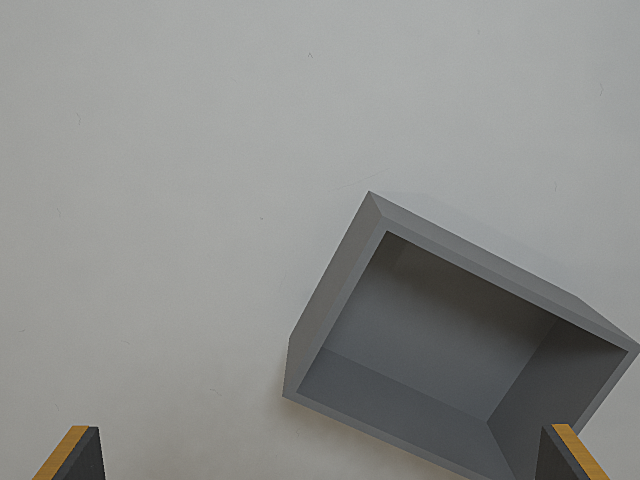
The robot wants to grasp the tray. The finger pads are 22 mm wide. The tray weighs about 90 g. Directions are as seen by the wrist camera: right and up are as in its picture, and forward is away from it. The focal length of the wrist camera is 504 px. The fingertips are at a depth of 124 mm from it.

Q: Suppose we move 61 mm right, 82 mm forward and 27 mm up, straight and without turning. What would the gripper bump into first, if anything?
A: The tray
